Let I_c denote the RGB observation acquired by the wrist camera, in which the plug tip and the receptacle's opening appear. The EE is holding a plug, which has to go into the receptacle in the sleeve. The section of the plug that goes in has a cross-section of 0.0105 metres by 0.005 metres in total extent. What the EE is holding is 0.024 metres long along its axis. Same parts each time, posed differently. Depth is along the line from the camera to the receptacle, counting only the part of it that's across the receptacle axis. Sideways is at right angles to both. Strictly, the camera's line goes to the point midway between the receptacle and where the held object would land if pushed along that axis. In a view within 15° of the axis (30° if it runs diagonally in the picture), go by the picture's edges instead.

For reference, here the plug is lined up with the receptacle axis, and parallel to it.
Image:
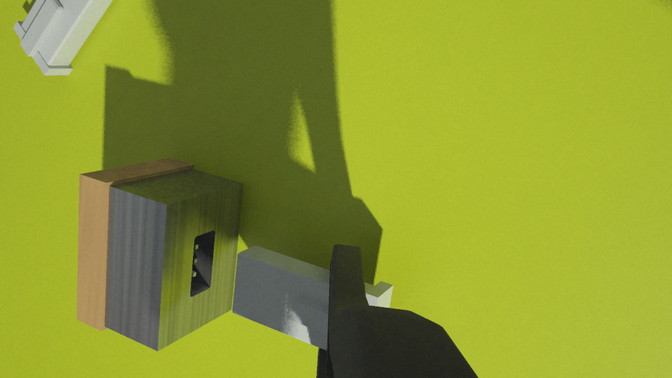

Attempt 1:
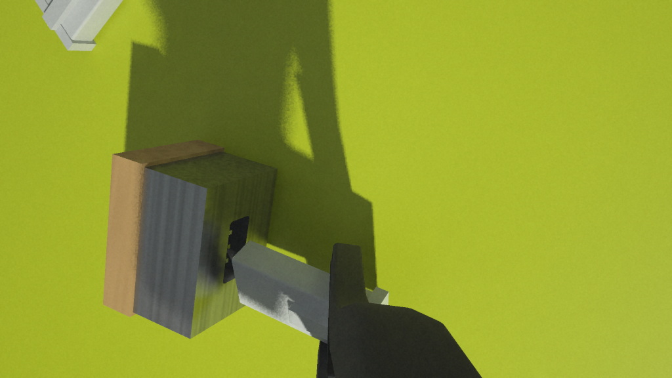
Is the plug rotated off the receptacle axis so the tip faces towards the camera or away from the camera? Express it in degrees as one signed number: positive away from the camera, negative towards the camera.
0.0
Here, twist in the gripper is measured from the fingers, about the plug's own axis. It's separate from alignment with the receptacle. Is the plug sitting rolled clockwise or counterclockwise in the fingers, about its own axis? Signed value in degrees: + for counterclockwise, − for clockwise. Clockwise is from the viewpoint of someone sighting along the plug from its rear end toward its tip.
+26.0
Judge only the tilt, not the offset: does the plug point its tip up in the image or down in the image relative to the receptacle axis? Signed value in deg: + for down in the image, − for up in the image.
-2.2
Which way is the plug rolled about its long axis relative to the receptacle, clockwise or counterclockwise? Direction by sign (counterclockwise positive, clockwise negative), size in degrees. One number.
+26.0
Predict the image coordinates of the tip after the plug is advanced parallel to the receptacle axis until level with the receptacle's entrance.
(231, 266)
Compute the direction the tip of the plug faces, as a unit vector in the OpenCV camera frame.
[-0.87, -0.31, 0.39]

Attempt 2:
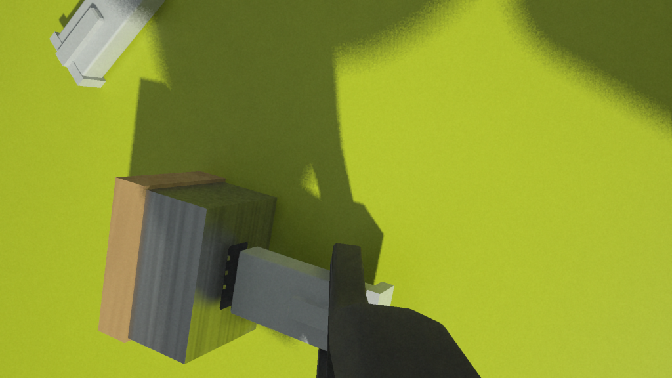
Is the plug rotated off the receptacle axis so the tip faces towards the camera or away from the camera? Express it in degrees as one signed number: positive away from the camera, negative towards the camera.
0.0
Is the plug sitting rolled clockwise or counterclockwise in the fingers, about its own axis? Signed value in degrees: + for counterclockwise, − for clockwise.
-5.9
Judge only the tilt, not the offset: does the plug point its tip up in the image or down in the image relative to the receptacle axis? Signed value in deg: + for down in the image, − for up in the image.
0.0
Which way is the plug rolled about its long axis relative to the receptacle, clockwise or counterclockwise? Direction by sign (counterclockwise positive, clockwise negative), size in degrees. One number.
0.0
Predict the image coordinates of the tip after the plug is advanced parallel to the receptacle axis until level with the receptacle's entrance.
(234, 275)
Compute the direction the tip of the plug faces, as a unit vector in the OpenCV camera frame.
[-0.88, -0.24, 0.42]

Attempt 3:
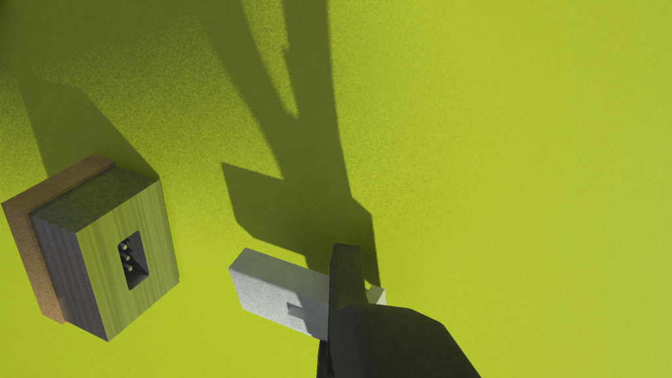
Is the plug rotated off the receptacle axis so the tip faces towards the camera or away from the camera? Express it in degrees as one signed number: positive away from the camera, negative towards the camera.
-0.1
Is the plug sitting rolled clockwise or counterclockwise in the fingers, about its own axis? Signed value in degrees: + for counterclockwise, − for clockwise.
+30.0
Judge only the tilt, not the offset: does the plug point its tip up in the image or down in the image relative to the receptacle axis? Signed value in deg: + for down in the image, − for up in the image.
+0.6
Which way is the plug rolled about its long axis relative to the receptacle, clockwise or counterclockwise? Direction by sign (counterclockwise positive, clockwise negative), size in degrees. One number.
+11.6
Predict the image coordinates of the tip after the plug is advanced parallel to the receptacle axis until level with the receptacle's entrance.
(129, 234)
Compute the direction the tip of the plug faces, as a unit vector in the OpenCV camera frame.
[-0.88, -0.24, 0.41]

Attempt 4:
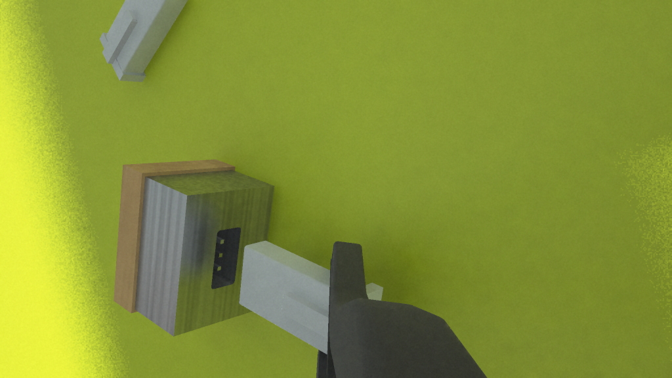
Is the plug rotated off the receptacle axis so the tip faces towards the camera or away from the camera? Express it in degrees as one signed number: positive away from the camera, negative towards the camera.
0.0
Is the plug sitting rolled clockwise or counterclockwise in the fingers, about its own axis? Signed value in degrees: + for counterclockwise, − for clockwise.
+0.1
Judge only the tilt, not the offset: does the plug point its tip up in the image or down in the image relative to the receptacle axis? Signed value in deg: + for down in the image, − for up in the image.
0.0
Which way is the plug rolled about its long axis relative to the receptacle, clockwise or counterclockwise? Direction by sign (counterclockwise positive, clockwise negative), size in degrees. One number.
+2.1
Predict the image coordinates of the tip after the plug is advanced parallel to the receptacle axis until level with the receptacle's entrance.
(225, 258)
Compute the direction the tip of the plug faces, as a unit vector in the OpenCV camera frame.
[-0.75, -0.27, 0.60]

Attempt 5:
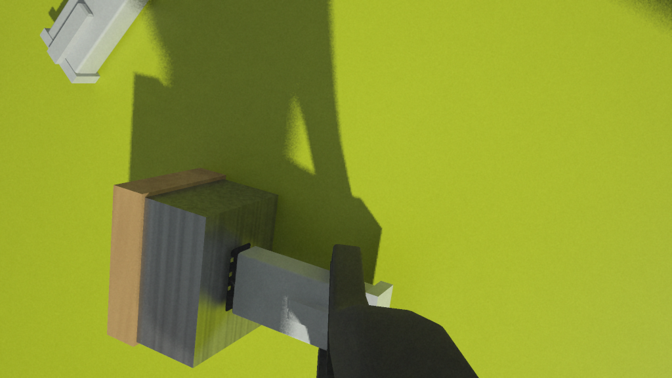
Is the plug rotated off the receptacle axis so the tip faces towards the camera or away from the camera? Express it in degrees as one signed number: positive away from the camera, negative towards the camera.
+0.1
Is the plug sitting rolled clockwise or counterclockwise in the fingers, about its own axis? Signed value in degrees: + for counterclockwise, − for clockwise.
-0.7
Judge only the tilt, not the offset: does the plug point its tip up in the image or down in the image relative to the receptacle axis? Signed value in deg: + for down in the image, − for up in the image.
+0.2
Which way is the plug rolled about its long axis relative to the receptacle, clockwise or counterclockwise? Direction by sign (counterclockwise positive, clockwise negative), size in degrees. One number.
0.0
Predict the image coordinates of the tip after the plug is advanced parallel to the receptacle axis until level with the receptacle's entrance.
(237, 277)
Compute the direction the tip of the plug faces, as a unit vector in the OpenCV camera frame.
[-0.88, -0.24, 0.42]

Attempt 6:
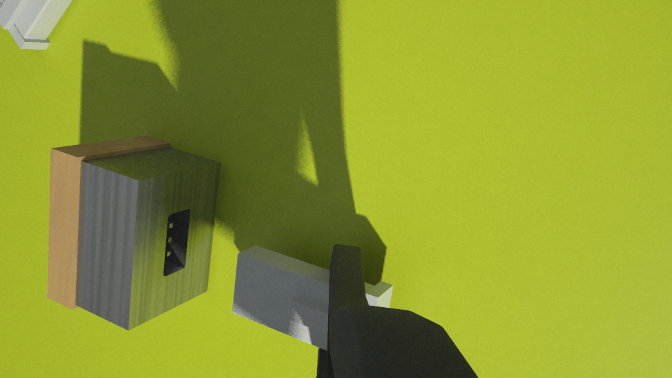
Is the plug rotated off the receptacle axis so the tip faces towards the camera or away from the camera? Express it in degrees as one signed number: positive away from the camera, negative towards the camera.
+0.9
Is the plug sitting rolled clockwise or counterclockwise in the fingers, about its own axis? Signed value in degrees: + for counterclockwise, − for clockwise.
0.0
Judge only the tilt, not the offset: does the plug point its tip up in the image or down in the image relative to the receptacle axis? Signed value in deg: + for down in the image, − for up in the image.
+1.0
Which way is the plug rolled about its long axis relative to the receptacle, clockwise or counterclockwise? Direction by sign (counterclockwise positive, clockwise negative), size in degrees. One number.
0.0
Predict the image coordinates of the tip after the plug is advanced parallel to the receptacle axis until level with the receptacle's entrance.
(186, 256)
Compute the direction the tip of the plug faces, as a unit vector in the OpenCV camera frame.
[-0.88, -0.24, 0.41]

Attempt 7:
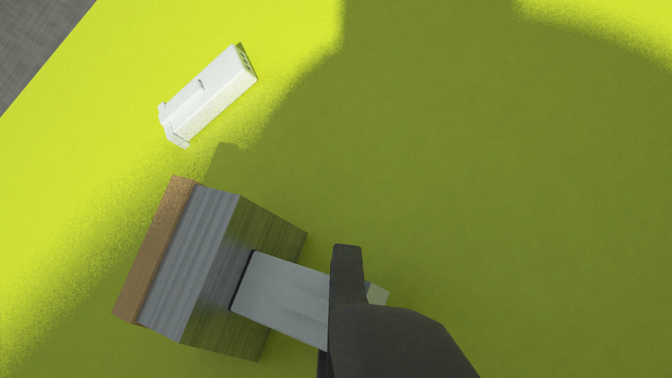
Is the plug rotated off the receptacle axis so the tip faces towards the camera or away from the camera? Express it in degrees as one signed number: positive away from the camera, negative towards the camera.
0.0
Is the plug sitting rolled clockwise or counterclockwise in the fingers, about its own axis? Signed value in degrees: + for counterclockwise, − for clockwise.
-29.3
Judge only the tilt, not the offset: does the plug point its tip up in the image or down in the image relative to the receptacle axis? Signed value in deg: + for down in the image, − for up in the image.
-0.4
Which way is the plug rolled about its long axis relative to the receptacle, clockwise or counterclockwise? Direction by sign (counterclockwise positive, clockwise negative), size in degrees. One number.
0.0
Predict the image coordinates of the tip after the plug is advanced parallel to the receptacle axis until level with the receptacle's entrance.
(250, 283)
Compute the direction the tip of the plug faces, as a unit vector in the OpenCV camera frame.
[-0.77, -0.17, 0.62]
